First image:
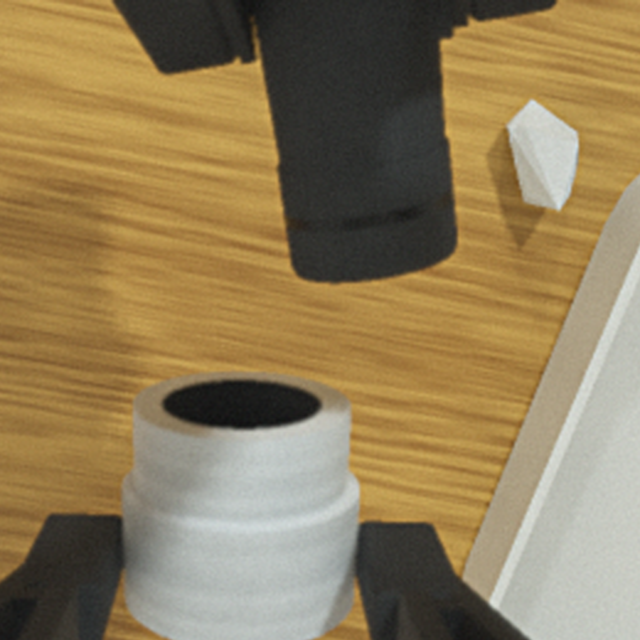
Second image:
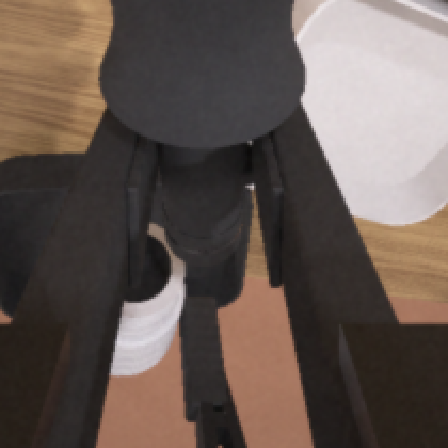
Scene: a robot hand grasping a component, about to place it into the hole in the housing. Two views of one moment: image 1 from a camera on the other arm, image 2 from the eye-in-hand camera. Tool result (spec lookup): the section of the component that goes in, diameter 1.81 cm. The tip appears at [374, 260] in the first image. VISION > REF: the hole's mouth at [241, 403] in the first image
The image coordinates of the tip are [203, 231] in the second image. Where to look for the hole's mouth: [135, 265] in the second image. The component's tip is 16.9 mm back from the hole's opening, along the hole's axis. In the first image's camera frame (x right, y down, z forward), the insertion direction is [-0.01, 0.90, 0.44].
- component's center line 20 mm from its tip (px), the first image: [351, 65]
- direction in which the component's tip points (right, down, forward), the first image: [0.17, 0.88, 0.44]
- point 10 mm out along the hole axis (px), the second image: [139, 241]
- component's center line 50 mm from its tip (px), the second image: [202, 72]
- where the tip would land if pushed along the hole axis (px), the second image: [191, 272]
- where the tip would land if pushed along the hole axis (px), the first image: [366, 409]
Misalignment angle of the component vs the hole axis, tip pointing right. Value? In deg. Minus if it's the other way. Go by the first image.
10
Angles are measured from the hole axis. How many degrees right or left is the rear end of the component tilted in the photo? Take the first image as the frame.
10° left.
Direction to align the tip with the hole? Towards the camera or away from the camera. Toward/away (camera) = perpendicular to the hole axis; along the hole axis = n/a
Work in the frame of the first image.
away
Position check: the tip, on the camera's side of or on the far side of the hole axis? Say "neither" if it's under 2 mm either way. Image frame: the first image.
neither
